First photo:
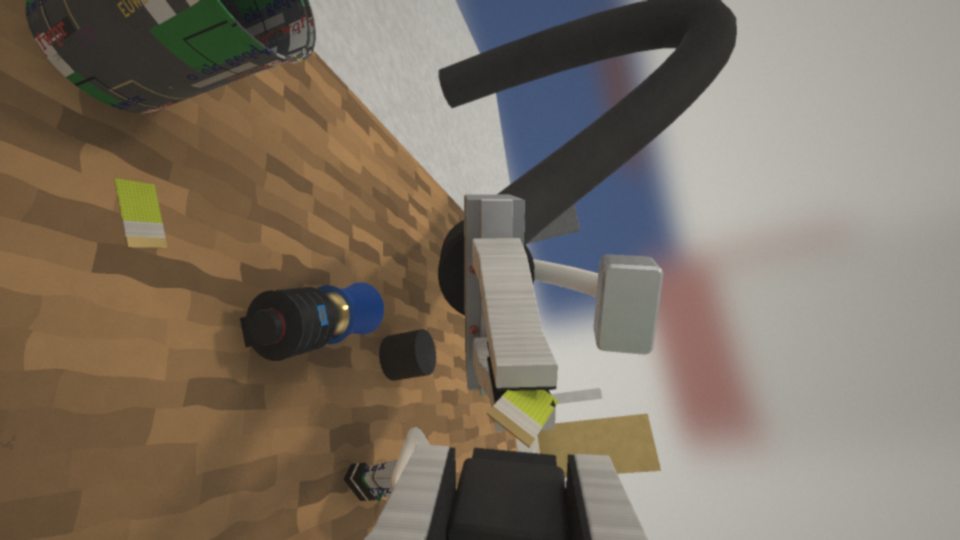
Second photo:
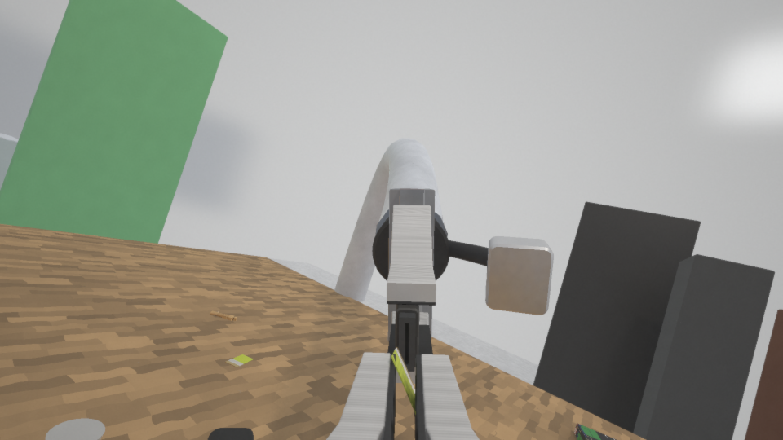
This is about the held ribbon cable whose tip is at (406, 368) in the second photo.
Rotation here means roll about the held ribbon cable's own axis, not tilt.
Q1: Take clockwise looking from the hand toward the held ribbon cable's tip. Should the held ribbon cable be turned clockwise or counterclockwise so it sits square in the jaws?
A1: Clockwise

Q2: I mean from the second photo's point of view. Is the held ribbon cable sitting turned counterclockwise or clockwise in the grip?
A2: Counterclockwise
